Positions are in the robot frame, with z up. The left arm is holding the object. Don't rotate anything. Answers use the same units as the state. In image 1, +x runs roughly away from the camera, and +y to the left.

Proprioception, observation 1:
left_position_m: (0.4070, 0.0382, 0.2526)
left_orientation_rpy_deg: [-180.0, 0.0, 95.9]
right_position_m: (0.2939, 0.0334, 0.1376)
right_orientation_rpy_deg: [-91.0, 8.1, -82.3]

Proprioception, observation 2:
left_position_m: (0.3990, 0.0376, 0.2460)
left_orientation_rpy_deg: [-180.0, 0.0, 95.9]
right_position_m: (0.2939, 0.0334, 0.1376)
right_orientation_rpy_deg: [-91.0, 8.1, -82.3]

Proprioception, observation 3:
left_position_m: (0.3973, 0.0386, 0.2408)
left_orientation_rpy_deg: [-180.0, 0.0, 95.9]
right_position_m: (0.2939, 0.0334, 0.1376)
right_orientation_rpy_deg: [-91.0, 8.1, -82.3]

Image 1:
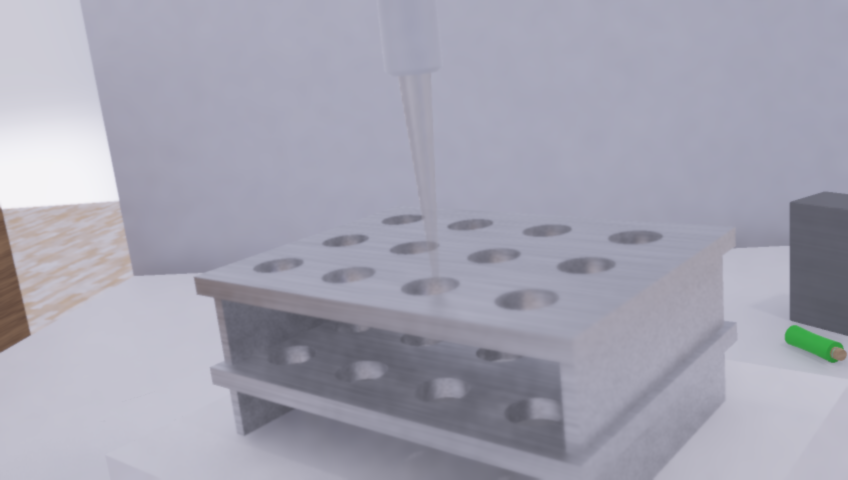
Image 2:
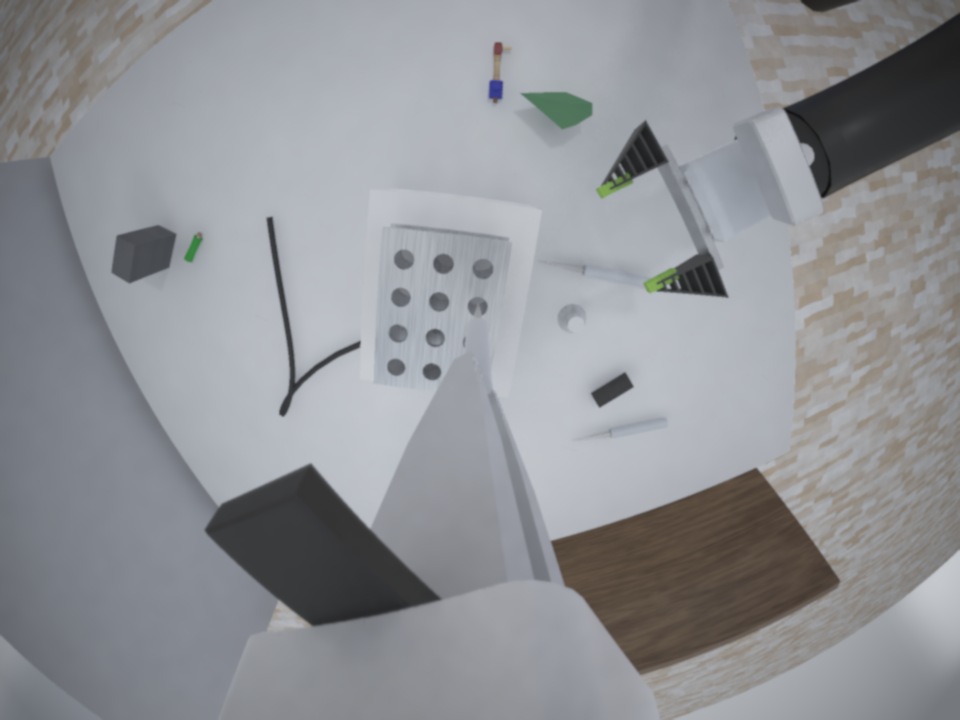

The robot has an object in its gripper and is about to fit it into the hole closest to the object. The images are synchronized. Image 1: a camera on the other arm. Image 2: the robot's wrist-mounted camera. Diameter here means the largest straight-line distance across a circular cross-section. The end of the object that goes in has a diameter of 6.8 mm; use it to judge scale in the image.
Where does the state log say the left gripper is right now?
(0.3973, 0.0386, 0.2408)

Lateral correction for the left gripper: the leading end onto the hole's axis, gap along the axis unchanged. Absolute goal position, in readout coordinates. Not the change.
(0.3983, 0.0402, 0.2408)

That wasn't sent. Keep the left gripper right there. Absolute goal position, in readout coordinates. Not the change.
(0.3973, 0.0386, 0.2408)
